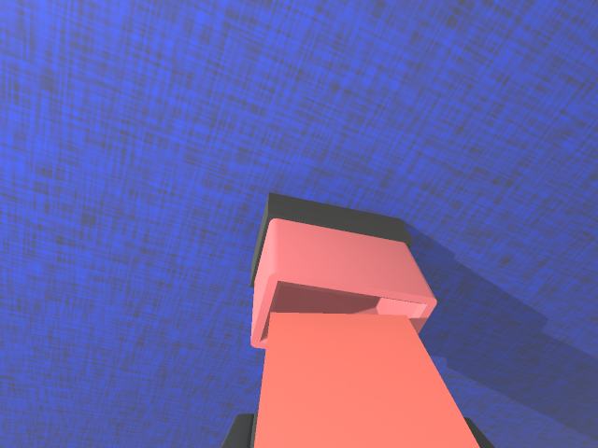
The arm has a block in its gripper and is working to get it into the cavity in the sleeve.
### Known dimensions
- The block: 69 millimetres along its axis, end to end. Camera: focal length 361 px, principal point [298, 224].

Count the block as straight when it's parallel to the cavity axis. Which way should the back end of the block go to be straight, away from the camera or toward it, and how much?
Away from the camera, 14.9 degrees.
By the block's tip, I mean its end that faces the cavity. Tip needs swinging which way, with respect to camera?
Toward the camera.
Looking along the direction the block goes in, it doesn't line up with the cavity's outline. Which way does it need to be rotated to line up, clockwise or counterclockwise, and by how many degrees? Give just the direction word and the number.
clockwise 12.4
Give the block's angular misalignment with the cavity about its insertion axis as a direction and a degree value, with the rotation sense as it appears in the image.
anticlockwise 12.4 deg
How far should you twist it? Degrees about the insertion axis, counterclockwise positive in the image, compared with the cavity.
-12.4
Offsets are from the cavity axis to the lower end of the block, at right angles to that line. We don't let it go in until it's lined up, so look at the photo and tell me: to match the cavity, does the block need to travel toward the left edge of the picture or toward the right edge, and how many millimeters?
Toward the right edge, 3.4 mm
